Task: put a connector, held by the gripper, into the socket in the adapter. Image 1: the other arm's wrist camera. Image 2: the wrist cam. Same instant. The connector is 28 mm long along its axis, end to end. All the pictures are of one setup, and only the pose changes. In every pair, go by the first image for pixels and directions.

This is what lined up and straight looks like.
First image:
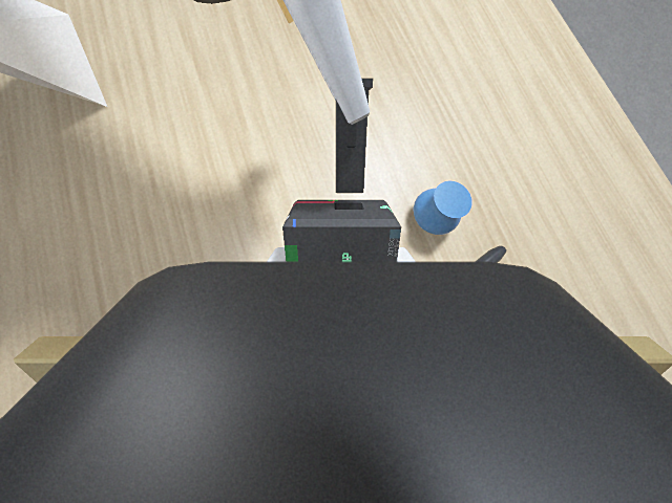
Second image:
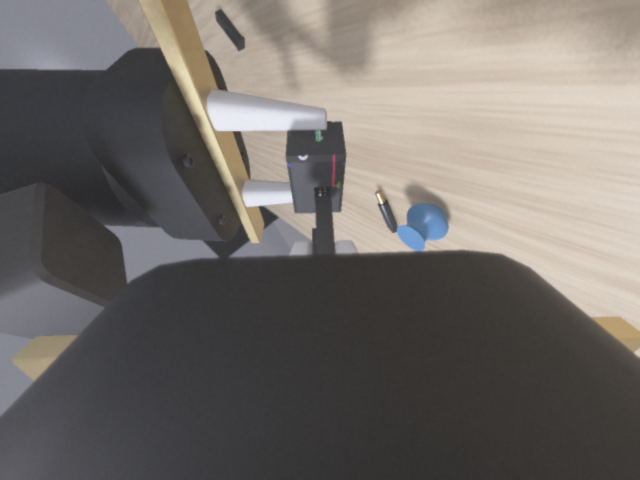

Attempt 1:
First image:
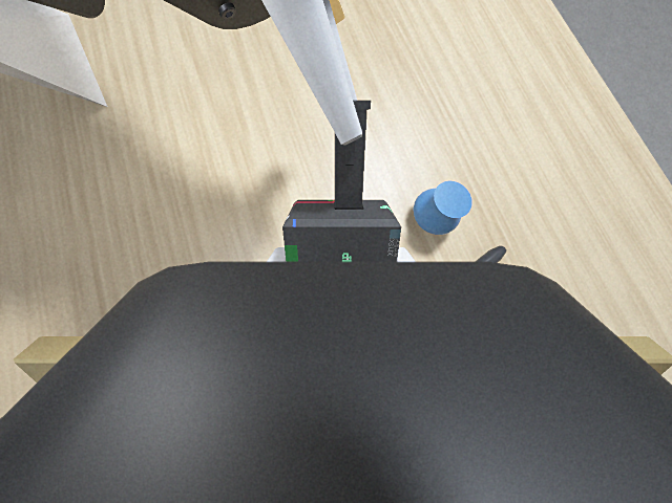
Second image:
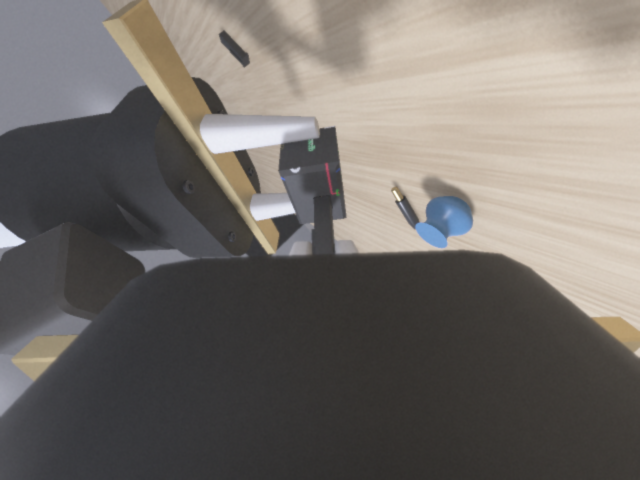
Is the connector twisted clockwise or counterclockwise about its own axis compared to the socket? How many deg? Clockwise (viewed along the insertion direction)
0°
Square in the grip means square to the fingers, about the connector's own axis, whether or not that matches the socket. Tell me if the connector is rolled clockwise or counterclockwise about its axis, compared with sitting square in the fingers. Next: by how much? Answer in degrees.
Counterclockwise, 9°
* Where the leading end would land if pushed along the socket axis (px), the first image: (348, 206)

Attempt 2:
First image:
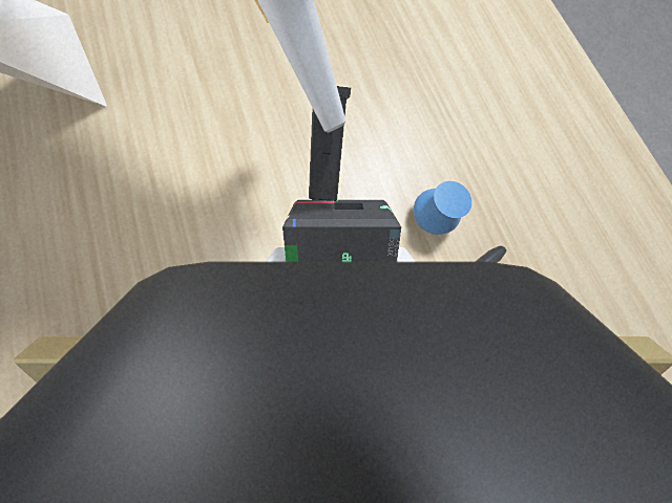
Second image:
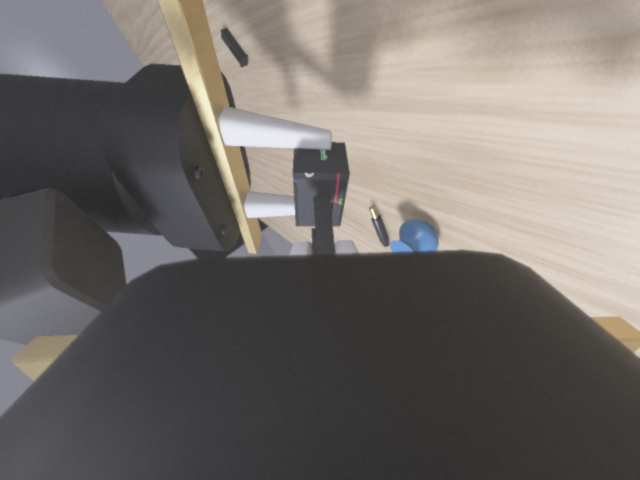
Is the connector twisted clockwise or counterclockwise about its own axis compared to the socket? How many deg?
Counterclockwise, 3°
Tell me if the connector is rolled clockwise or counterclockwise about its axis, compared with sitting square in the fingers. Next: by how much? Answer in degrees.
0°
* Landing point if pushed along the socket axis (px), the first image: (322, 207)

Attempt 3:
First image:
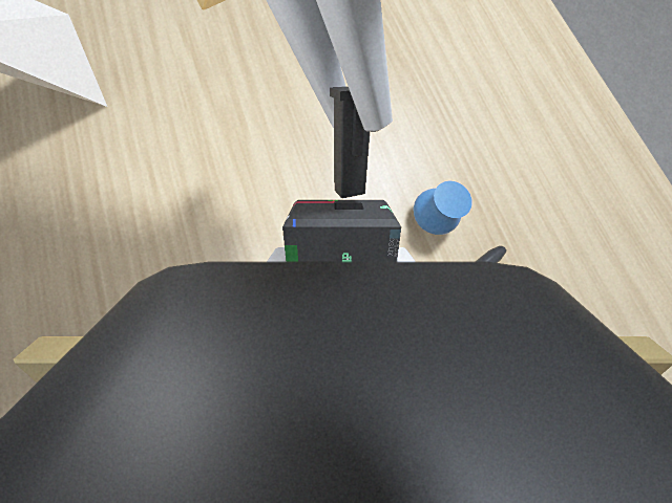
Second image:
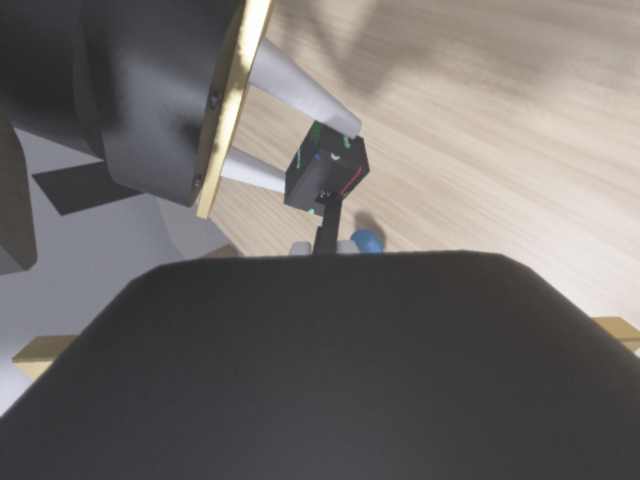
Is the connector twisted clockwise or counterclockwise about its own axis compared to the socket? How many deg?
Counterclockwise, 22°
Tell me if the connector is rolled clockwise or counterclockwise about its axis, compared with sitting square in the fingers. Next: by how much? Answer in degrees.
Clockwise, 9°
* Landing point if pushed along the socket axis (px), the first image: (349, 202)

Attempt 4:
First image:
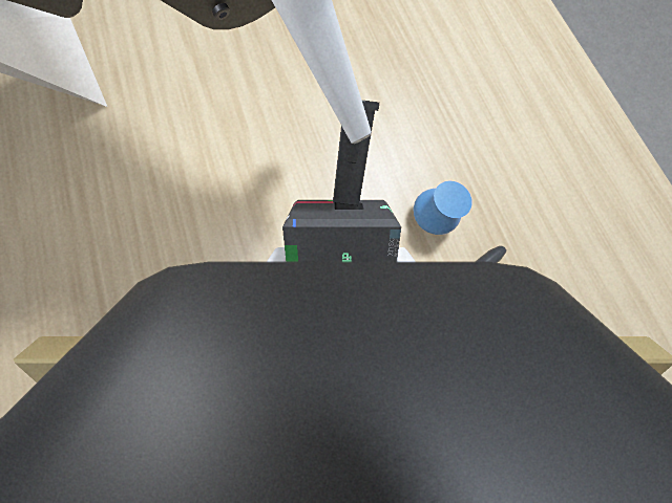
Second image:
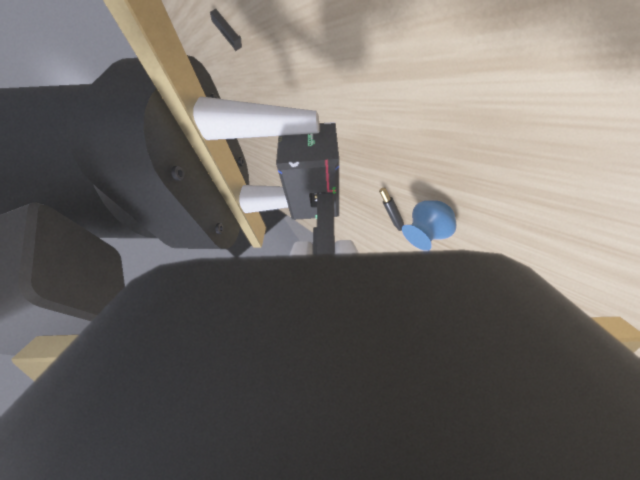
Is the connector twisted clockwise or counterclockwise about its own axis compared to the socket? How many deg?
Clockwise, 2°
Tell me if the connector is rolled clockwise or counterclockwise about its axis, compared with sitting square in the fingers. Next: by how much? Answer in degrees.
Counterclockwise, 2°
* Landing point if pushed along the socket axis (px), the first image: (345, 203)
